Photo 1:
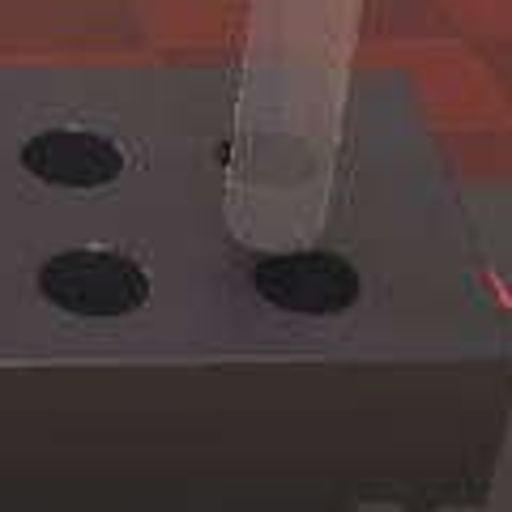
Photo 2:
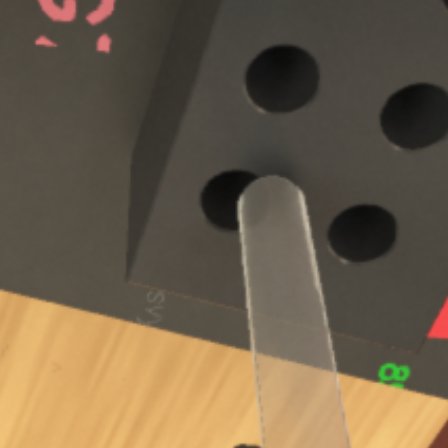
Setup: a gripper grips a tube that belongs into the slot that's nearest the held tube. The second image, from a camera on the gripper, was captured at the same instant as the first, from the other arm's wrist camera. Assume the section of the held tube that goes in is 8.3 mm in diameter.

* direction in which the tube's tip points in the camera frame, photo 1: [-0.07, 0.79, 0.61]
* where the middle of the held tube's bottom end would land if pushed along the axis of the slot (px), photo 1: (267, 250)

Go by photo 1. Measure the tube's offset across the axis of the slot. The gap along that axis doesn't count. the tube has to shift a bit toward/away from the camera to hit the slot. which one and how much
toward, 2.8 mm
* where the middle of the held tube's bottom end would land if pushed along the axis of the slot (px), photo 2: (269, 192)
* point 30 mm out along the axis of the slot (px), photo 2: (248, 345)
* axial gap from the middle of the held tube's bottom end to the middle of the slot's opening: 2.5 mm

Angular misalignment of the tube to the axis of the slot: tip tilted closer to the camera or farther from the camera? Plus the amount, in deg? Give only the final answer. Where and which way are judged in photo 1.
0°
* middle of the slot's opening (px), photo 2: (235, 201)
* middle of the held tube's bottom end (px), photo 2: (270, 202)
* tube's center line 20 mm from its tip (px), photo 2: (283, 294)
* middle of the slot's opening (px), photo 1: (306, 278)
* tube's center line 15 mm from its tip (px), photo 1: (296, 71)
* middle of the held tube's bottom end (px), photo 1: (271, 226)
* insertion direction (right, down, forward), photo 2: [0.04, -0.58, 0.82]
